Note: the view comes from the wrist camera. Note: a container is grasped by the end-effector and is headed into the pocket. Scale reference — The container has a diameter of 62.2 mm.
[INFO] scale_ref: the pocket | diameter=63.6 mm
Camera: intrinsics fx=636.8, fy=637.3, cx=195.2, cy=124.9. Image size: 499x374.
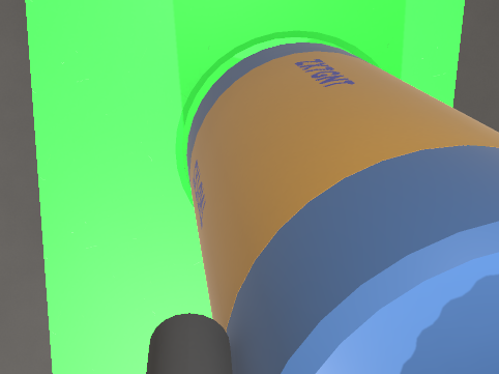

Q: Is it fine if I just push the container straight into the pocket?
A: Yes. It's lined up and straight, so push it straight in.
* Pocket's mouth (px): (291, 146)
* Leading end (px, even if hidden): (295, 150)
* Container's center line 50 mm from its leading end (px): (348, 224)
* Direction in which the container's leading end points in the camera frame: [-0.07, -0.27, 0.96]
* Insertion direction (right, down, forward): [-0.07, -0.27, 0.96]
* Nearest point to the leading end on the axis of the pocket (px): (294, 151)
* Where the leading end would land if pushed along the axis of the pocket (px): (292, 145)
